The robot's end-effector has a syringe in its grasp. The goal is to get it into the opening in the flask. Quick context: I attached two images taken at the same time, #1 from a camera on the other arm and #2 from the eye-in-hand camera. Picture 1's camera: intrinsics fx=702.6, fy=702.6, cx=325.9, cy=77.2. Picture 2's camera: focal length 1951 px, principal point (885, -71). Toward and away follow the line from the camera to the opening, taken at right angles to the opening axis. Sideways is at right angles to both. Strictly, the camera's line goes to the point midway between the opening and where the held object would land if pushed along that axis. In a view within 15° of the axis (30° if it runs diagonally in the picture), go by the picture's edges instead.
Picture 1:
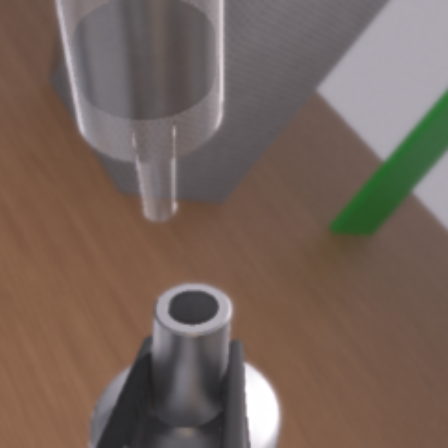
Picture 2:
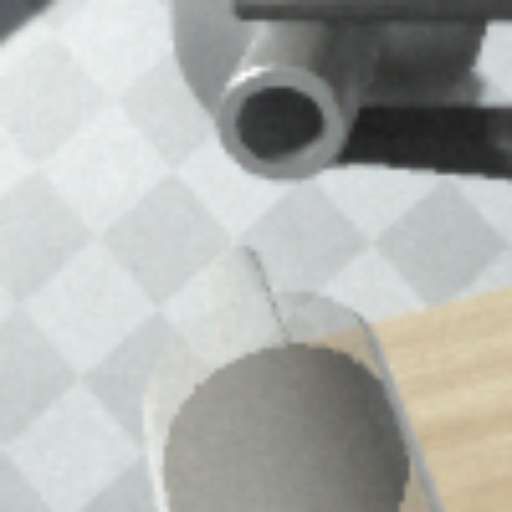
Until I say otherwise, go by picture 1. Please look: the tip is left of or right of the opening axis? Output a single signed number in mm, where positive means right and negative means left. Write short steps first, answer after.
Tip at (160, 209), opening at (193, 306)
Gap along the axis ≈ 17.0 mm
Pushed straight in, it lands at (157, 299)
Its miss has a component of 36.2 px left
Scale that way ≈ 6.36 px/mm
Offset = 36.2 / 6.36 = 5.7 mm
=> -5.7

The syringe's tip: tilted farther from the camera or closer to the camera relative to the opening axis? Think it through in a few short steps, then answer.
If it were straight, the syringe would be seen about 57° from end-on
It's seen about 38° from end-on
Its back end leans 57 - 38 = 19° closer to the camera, so its tip points farther from the camera
=> farther

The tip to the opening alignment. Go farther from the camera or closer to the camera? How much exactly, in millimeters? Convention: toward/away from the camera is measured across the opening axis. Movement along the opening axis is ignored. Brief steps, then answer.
Picture 1: tip at (160, 209), opening at (193, 306)
Picture 2: tip at (233, 268), opening at (281, 125)
Let g be the gap along the axis, d the offset away from picture 1's camera, and s the offset to the right in picture 1
s ≈ -5.7 mm
In picture 1 it looks 14.0 mm out along the axis: 0.76 g + 0.65 d + 0.02 s = 14.0
In picture 2 it looks 1.6 mm across the axis (right is positive): -0.83 d - 0.56 s = 1.6
Solving: g = 16.9 mm, d = 1.9 mm
=> 1.9 mm closer

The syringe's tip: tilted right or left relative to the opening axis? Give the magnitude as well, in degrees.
4° right
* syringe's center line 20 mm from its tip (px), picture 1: (152, 116)
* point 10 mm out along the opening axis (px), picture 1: (196, 255)
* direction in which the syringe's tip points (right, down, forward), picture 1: [-0.10, 0.74, 0.66]
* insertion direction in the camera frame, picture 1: [-0.11, 0.92, 0.37]
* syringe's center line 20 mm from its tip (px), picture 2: (266, 387)
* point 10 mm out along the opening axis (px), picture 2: (258, 172)
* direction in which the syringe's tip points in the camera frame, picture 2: [-0.41, -0.32, 0.85]
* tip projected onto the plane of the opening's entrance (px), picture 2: (273, 181)

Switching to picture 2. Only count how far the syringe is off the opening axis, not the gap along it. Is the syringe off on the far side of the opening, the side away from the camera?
Yes

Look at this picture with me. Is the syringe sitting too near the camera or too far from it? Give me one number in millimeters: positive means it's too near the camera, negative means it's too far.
-5.8 mm
